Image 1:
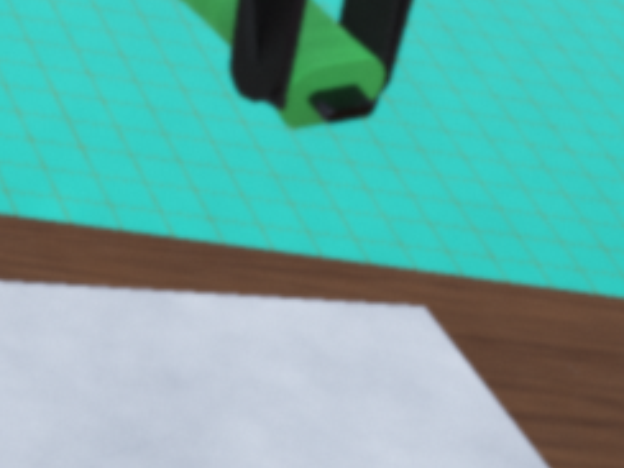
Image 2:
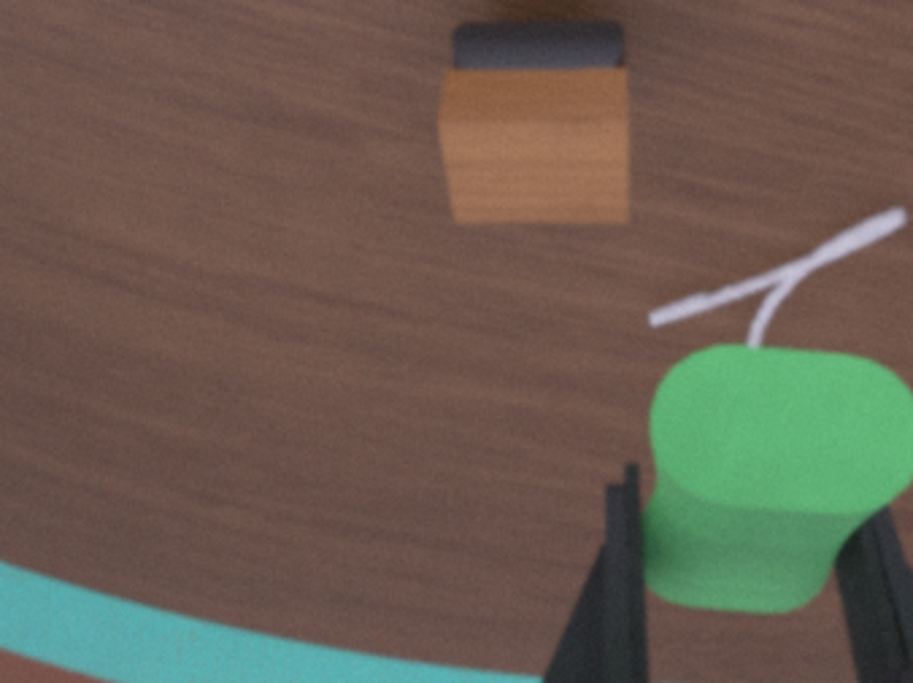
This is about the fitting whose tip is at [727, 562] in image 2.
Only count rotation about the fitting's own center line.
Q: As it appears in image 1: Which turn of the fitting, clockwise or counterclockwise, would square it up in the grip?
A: clockwise

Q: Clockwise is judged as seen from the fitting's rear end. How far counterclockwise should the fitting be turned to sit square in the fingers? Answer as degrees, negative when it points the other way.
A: 9

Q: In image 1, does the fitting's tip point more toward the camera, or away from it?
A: toward

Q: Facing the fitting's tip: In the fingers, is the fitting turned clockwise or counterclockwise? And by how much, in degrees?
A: counterclockwise, 9°
